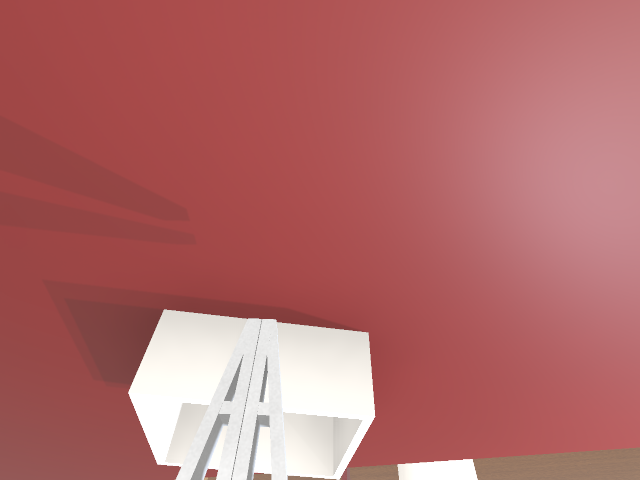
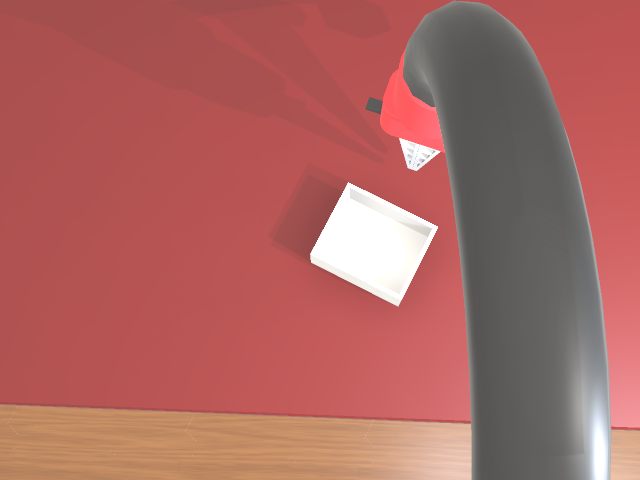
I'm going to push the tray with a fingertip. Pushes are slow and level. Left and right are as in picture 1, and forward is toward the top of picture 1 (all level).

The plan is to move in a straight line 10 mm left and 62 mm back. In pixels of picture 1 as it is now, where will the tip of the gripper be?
(253, 408)

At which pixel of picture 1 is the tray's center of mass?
(260, 391)

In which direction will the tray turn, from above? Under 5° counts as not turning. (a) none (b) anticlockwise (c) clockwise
a

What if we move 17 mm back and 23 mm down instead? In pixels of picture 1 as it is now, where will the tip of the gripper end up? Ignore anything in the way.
(275, 302)

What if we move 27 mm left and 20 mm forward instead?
(163, 280)

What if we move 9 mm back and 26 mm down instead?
(274, 282)
